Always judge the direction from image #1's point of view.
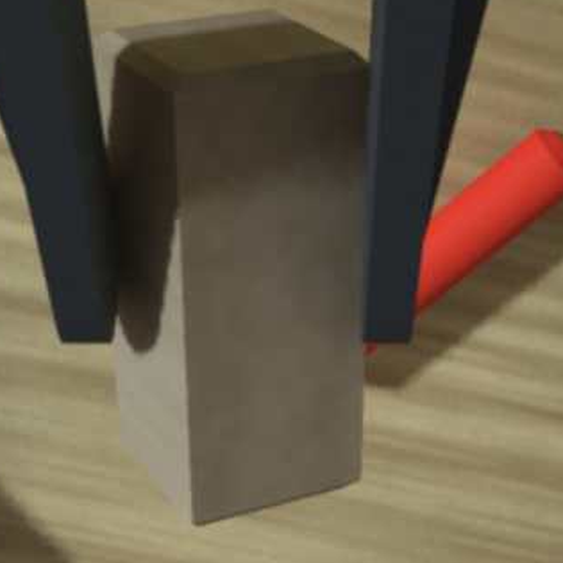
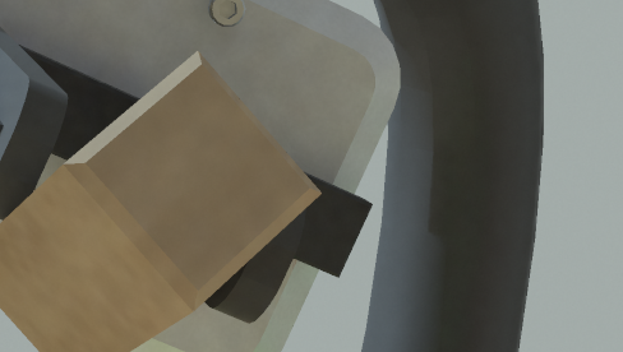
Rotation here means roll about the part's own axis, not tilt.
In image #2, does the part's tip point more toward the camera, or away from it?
Toward

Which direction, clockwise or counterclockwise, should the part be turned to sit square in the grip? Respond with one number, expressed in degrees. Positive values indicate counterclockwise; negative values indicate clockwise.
-27
